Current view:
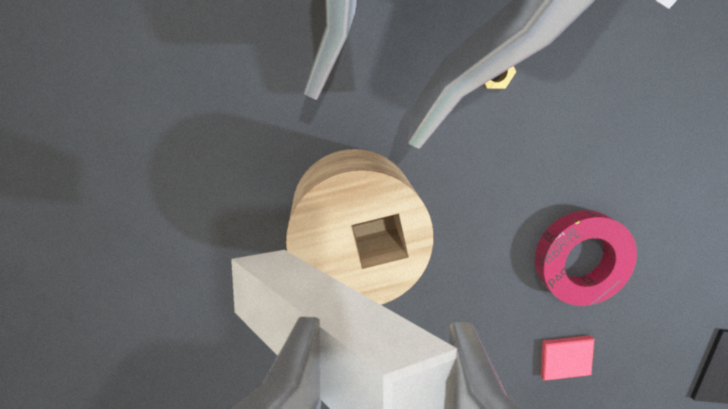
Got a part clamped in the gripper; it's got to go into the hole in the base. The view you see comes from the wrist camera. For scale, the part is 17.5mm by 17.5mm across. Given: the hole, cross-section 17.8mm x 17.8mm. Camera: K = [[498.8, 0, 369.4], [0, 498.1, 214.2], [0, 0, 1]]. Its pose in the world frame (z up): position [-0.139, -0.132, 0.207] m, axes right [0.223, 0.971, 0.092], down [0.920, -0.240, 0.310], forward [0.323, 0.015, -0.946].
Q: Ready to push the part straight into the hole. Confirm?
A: No. Tilt the part's back end 28.5° left and 5.9° to the far side, pivoting on its tip. Roll it 14.9° counterclockwise, as seen from its back end. Move the part 41.2 mm right and 4.8 mm to the near side. Then guide it straight in.

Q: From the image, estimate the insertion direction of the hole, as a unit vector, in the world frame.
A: [0.00, 0.00, -1.00]

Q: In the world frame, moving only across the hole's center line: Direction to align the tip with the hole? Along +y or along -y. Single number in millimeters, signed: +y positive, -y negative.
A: 41.1

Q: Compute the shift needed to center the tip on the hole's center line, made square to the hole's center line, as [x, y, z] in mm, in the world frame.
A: [5.5, 41.1, 0.0]
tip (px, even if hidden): (258, 279)
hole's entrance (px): (380, 241)
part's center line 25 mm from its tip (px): (292, 305)
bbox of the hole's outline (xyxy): [350, 213, 408, 269]
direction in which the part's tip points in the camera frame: [-0.56, -0.18, 0.81]
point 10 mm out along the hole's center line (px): (383, 252)
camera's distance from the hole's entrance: 18.1 cm
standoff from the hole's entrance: 19.7 mm
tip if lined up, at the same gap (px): (386, 263)
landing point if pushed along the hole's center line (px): (265, 255)
